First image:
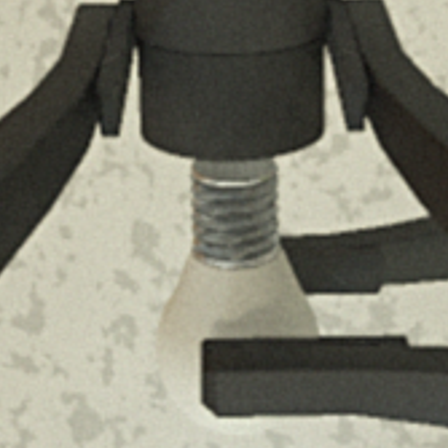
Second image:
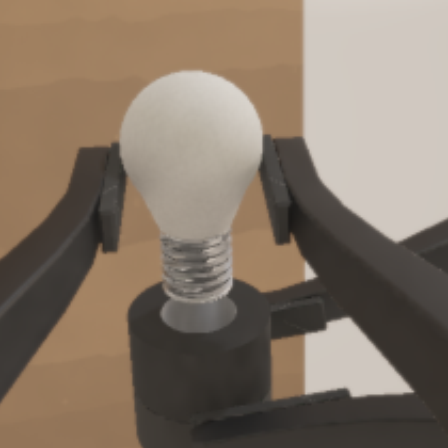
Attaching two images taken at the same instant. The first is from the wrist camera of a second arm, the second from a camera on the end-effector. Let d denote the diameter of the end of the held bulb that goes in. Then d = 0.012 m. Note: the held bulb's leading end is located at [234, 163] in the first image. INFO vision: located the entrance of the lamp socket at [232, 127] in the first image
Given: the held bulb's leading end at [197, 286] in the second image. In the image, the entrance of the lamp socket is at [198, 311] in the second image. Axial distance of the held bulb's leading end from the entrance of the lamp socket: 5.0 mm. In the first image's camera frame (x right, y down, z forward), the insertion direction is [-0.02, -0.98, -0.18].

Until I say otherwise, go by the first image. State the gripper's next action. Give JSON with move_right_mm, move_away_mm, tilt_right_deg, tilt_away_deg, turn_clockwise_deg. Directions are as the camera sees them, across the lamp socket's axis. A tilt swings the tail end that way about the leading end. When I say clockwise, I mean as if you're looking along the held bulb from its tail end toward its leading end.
{"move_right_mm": -0.1, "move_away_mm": 0.0, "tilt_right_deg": 0, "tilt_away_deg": 0, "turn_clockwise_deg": 0}
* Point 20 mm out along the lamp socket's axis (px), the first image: [236, 270]
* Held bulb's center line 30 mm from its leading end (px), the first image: [238, 372]
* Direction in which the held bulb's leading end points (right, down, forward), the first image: [-0.02, -0.98, -0.17]
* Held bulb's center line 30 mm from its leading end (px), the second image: [190, 117]
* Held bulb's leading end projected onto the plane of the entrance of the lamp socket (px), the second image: [198, 311]
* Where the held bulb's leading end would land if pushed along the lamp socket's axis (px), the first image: [233, 127]
